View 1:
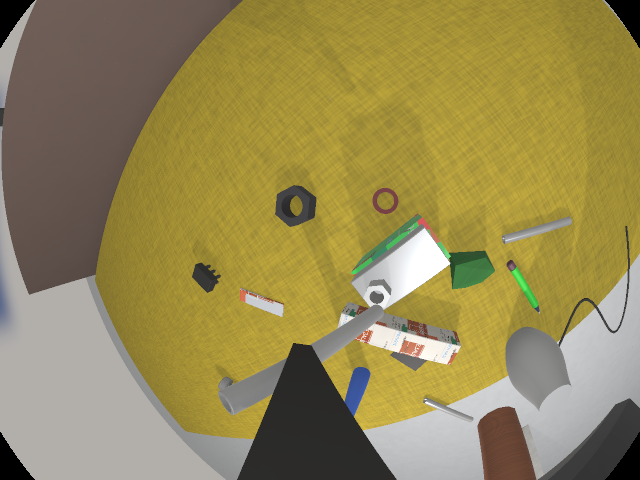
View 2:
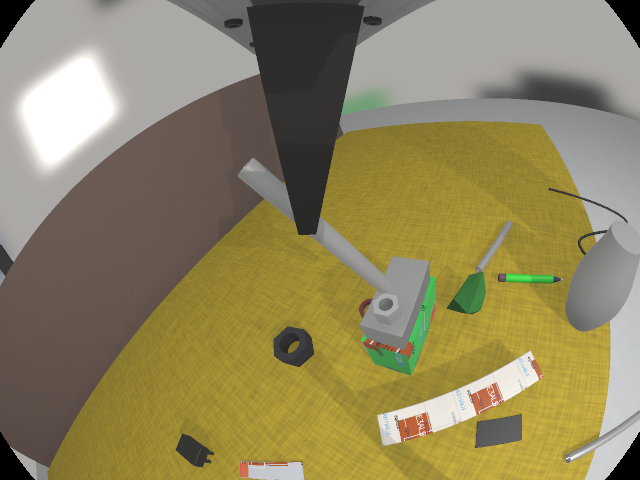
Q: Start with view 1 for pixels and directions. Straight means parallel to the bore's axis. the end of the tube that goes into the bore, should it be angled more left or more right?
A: left

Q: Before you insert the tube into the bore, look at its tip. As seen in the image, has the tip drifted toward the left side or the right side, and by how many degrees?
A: The right side, 20 degrees

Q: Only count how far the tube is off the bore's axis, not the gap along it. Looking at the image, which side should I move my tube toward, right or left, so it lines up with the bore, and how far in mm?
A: Left, 2.7 mm
